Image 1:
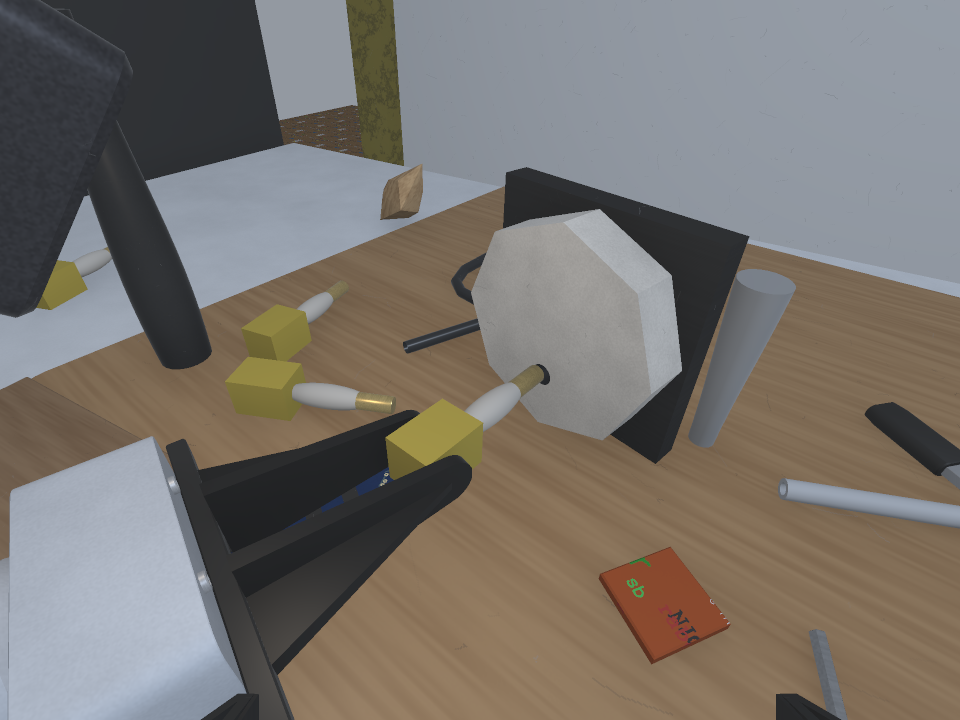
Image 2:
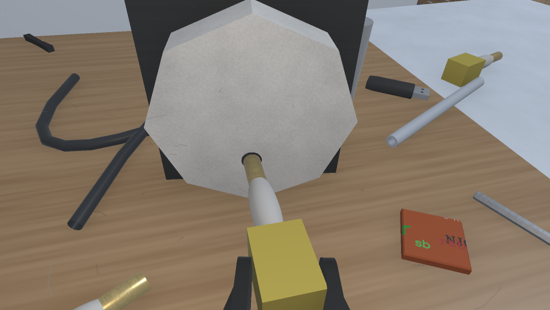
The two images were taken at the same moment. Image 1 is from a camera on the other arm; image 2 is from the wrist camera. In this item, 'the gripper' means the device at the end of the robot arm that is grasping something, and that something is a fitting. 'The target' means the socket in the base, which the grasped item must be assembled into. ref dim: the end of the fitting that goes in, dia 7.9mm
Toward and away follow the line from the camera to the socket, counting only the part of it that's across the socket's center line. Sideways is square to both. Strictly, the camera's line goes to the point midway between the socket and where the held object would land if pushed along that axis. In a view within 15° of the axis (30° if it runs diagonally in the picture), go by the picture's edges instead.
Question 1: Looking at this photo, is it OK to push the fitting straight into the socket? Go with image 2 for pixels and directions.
No. Swing the fitting's back end 7.6 degrees left, pivoting on its tip. Shift the fitting 2.4 mm to the far side. Then push it straight in.
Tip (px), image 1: (536, 373)
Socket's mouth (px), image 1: (541, 374)
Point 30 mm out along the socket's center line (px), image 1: (489, 405)
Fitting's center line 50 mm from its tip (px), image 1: (454, 436)
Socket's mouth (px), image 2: (251, 160)
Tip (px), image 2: (251, 160)
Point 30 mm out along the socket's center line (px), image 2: (254, 208)
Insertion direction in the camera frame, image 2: [-0.09, -0.62, 0.78]
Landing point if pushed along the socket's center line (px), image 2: (251, 156)
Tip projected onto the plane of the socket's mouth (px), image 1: (541, 369)
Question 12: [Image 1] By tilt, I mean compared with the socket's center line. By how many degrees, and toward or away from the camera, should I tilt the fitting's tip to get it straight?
5.7 degrees, toward the camera.
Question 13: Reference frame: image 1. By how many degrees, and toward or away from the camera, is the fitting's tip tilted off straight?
5.7 degrees, away from the camera.
